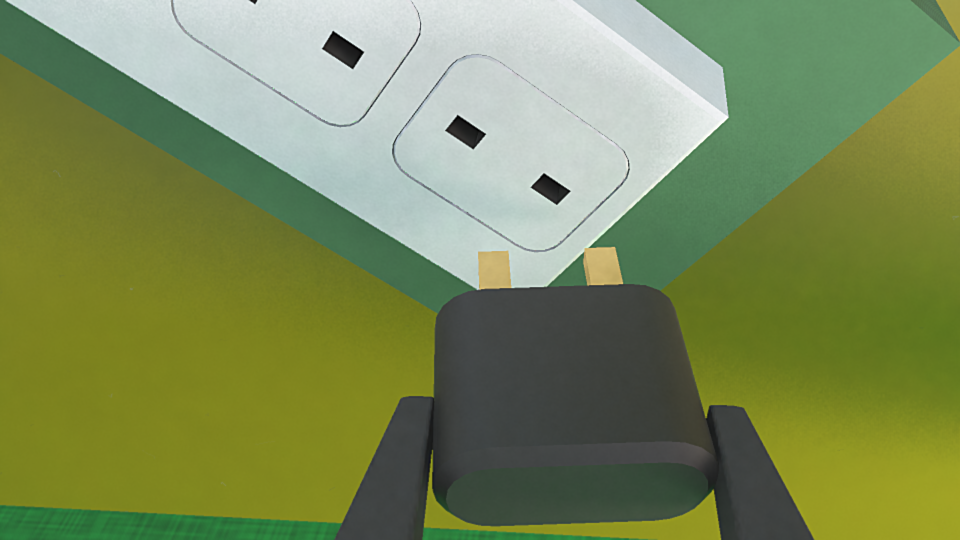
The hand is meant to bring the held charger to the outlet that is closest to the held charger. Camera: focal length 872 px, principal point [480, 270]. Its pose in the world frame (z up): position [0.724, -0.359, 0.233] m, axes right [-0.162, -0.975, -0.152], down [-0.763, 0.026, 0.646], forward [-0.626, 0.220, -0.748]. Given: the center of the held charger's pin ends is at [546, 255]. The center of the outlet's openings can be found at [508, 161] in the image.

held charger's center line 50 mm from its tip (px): [571, 451]
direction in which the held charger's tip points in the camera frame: [-0.03, -0.66, 0.75]
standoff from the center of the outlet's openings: 12 mm
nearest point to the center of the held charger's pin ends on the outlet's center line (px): [500, 195]
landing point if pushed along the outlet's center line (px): [551, 219]
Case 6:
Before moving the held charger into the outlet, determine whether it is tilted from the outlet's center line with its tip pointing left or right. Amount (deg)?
left, 10 deg
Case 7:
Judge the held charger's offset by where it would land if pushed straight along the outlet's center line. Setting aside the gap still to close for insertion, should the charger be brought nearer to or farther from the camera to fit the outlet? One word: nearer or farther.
nearer
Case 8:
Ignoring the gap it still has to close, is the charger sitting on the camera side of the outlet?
No
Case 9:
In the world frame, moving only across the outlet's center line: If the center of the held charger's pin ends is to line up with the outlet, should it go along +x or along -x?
+x
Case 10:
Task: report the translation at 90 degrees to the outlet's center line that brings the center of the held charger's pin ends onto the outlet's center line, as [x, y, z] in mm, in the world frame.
[15.6, 7.3, 0.0]
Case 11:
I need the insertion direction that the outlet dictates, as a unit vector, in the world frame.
[0.00, 0.00, -1.00]
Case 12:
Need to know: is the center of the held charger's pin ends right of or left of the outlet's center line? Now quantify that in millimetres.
right, 11 mm
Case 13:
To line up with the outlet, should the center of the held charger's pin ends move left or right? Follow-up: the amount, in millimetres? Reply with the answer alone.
left, 11 mm
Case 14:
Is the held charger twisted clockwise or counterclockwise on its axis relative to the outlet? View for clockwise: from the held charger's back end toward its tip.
counterclockwise
